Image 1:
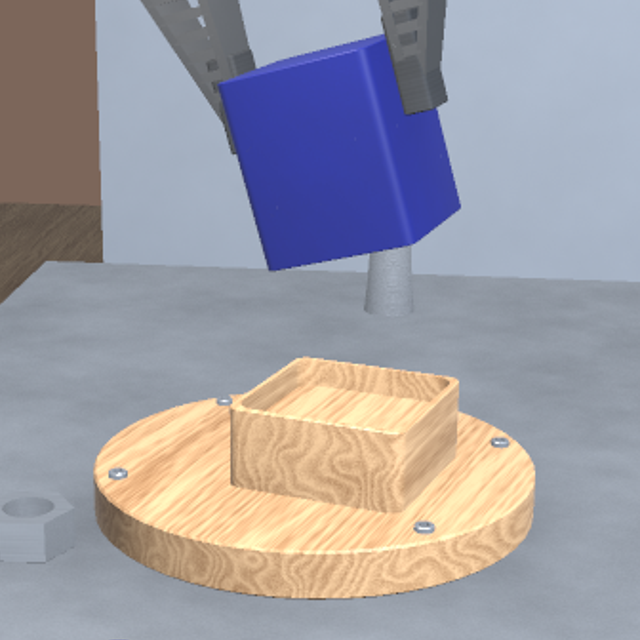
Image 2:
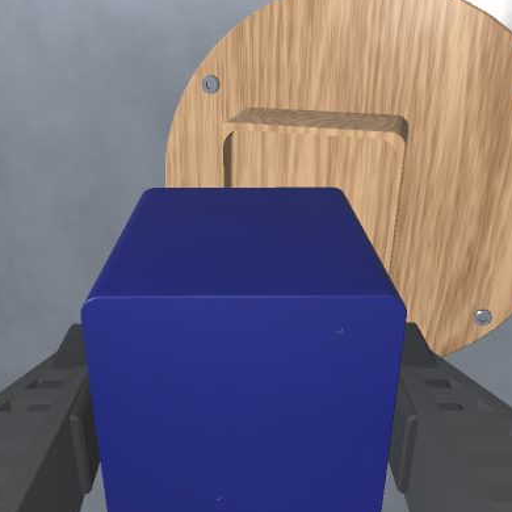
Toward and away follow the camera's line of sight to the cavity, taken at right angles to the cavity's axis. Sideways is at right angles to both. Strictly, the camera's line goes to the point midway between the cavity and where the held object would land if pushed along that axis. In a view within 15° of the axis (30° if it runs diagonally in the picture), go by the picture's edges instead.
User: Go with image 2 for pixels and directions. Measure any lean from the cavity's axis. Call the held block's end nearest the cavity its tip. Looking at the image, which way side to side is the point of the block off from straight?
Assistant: Left

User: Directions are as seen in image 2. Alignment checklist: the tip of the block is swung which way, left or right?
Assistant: left

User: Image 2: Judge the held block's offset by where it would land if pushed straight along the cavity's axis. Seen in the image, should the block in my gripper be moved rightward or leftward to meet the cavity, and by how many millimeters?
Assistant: Rightward, 6.1 mm

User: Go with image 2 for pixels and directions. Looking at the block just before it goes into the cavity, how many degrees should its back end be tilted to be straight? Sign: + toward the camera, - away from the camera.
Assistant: -9°

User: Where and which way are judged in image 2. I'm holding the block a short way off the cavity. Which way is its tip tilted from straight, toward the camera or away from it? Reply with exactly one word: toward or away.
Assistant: away
